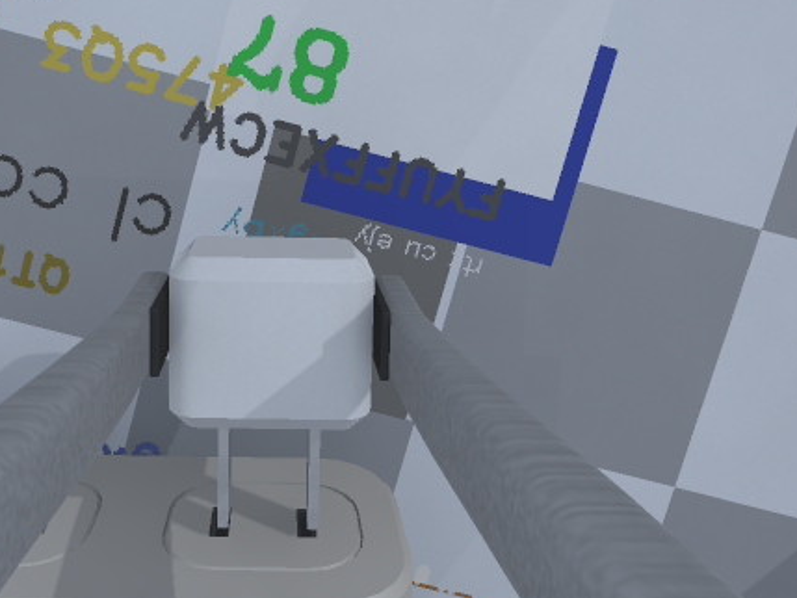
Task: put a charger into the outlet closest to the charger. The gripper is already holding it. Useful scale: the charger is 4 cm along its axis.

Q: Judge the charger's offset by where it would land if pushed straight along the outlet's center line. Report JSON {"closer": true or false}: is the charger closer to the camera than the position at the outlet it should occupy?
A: {"closer": true}
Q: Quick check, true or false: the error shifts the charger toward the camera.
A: True
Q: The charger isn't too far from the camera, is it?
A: No, it isn't.
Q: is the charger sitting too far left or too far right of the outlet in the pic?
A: too far right
